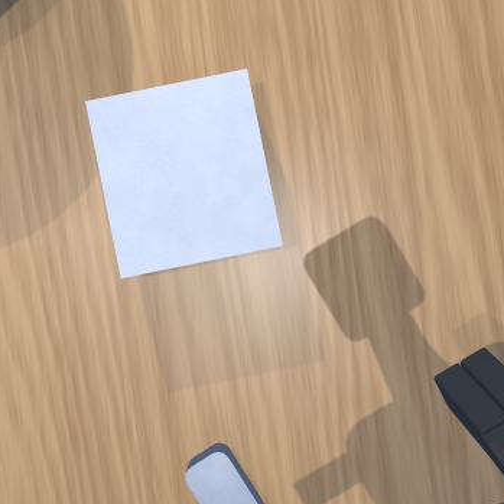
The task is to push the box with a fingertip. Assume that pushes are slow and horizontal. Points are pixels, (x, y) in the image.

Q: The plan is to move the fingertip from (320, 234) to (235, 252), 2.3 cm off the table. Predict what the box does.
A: It slides, and turns clockwise by about 25° (seen from above).

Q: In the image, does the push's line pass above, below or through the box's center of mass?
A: Below it

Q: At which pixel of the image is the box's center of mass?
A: (187, 176)

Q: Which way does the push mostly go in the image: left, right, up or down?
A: left
